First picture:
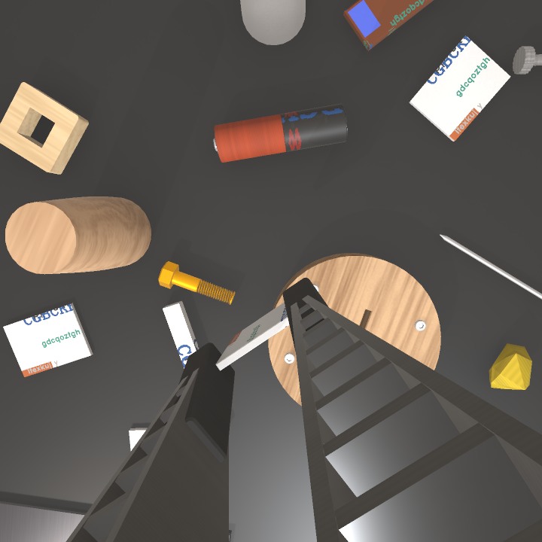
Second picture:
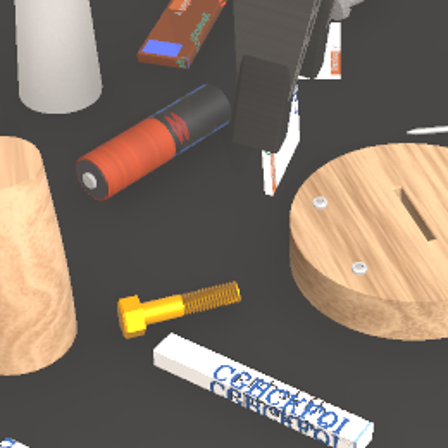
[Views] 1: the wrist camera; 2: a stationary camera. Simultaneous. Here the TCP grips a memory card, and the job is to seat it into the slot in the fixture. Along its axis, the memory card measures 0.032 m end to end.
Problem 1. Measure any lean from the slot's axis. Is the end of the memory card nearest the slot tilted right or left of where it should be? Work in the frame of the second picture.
right
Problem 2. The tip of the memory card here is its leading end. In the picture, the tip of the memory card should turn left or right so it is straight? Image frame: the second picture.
left
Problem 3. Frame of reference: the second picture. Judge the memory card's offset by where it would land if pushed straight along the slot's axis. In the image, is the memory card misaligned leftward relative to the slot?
Yes
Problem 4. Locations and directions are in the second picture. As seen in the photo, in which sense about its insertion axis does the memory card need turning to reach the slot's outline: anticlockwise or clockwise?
anticlockwise
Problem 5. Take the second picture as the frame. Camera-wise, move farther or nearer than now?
Farther
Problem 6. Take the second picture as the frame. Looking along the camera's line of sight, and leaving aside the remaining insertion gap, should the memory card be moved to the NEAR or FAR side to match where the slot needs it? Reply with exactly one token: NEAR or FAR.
FAR
